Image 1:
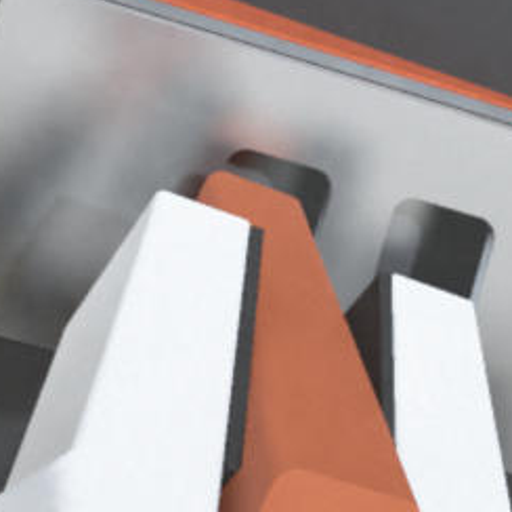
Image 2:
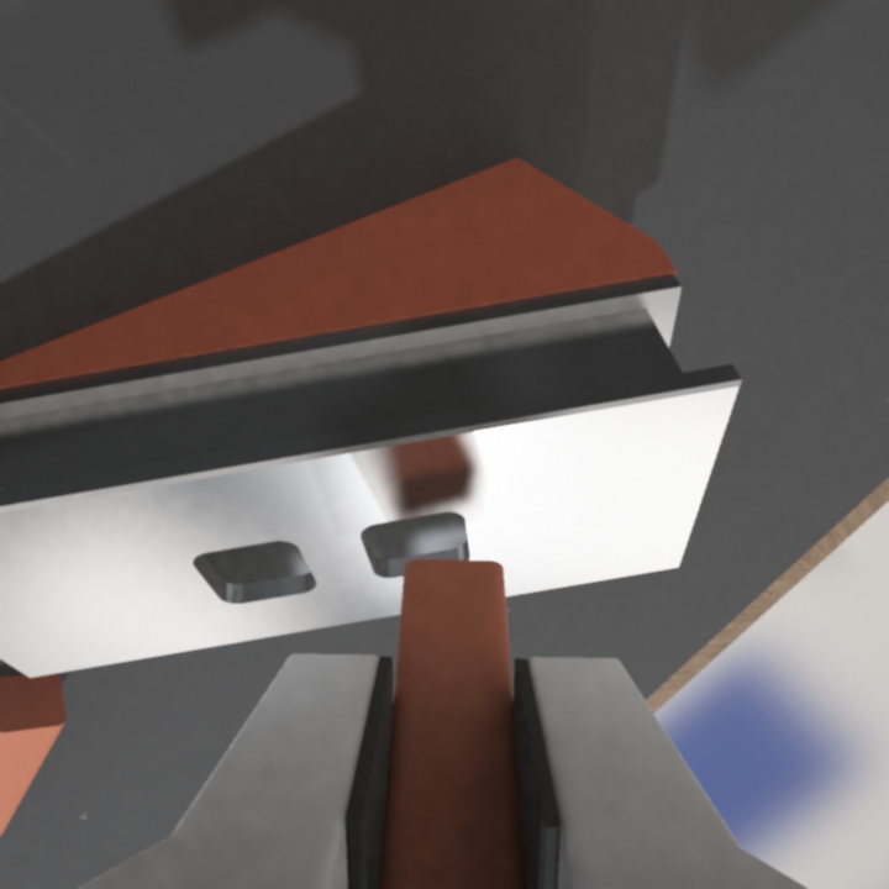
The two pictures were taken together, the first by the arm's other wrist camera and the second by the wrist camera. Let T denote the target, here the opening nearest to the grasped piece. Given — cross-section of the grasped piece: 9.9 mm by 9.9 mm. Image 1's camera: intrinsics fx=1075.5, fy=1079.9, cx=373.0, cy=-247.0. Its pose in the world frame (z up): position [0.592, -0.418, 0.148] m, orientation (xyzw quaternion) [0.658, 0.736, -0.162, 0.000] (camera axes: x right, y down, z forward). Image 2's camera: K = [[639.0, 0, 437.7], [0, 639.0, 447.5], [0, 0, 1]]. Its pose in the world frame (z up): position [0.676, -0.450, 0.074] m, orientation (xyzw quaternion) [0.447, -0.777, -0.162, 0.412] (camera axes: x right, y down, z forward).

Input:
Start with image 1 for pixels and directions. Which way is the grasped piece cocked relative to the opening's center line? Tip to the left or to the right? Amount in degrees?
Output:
3 deg left
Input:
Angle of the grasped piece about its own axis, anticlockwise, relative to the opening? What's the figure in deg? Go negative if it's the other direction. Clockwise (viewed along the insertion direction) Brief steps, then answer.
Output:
Across its tip, its midline runs from (189, 216) to (283, 250)
Matched to the opening, that would run from (186, 221) to (286, 245)
So it's rolled about 6° clockwise
Answer: -6
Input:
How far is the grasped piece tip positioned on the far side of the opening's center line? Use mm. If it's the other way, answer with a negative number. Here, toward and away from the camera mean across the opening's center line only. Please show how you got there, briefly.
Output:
Image 1: tip at (237, 233), opening at (267, 215)
Image 2: tip at (453, 589), opening at (417, 546)
Let g be the gap along the axis, d the offset away from image 1's camera, and s the offset to the right in image 1
s ≈ -3.1 mm
In image 1 it looks 0.7 mm out along the axis: 0.28 g + 0.96 d + 0.04 s = 0.7
In image 2 it looks 4.8 mm out along the axis: 0.84 g - 0.46 d + 0.29 s = 4.8
Solving: g = 6.3 mm, d = -1.0 mm
Answer: -1.0
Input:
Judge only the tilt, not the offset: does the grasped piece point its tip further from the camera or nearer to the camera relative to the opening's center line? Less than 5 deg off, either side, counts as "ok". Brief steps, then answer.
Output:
Tip at (237, 233)
30 mm back along its center line: (290, 446)
If it were straight, that would be at (253, 373)
The difference has a component of 84.2 px further from the camera
At about 15.67 px/mm, that's 84.2 / 15.67 = 5.4 mm
Its tail end leans asin(5.4 / 30) = 10° that way, so its tip points nearer to the camera
Answer: nearer
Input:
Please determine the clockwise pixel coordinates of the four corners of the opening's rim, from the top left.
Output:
(231, 143), (337, 174), (302, 288), (194, 258)
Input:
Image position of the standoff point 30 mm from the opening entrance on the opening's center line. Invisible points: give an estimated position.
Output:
(293, 337)
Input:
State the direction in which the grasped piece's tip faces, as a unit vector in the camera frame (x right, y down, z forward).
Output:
[-0.24, -0.05, 0.97]
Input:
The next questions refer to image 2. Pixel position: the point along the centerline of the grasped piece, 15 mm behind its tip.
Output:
(453, 736)
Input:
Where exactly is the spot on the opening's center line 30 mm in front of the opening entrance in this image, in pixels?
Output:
(457, 866)
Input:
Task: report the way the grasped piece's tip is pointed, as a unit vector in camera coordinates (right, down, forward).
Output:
[0.02, -0.67, 0.74]
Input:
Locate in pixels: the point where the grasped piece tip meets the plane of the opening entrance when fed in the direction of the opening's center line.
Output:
(445, 538)
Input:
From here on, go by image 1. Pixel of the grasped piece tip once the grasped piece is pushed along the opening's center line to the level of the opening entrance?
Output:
(234, 213)
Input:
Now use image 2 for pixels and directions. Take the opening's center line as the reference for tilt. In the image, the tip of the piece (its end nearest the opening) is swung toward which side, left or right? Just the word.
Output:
right
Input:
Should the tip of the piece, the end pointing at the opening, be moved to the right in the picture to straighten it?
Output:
No
